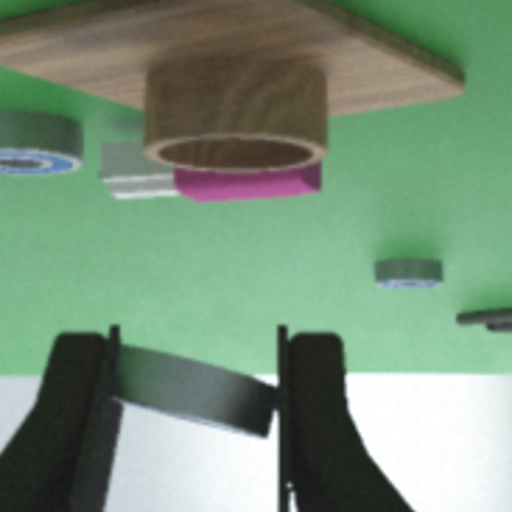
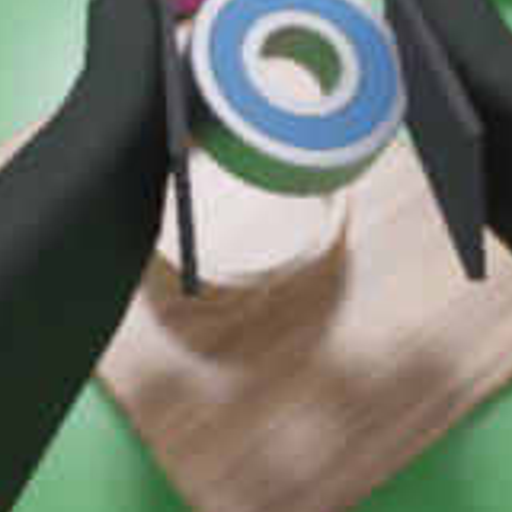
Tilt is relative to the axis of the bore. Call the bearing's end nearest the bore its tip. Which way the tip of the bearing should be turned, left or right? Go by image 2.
It should be turned to the right.
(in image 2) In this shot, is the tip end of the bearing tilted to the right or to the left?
It's tilted to the left.
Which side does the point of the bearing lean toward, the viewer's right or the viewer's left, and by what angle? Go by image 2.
The viewer's left, 15°
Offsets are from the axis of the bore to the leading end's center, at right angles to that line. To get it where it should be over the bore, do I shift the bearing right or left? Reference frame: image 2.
left
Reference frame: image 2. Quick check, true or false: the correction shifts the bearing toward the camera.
False
